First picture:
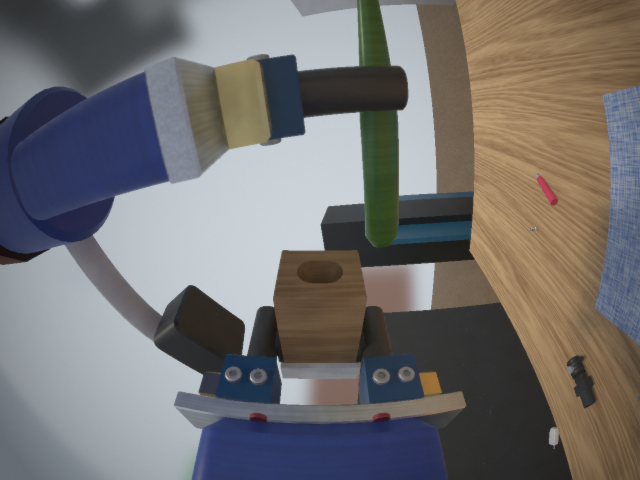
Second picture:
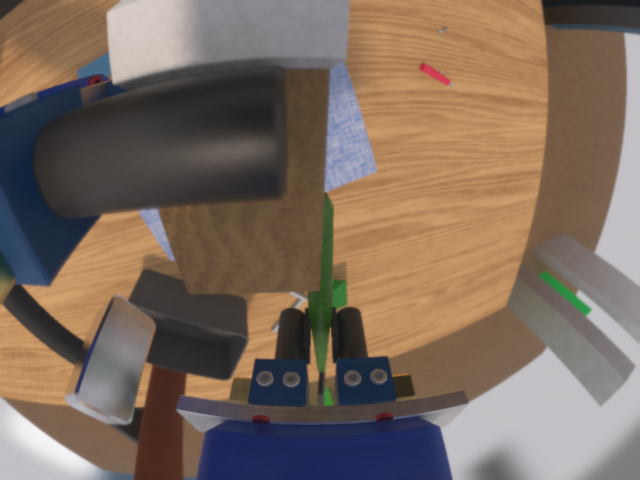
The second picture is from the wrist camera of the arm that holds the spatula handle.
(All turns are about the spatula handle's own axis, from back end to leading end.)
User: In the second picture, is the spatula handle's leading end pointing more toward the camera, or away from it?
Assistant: Toward
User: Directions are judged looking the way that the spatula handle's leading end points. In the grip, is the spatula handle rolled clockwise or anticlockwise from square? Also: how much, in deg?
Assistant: Anticlockwise, 4 degrees
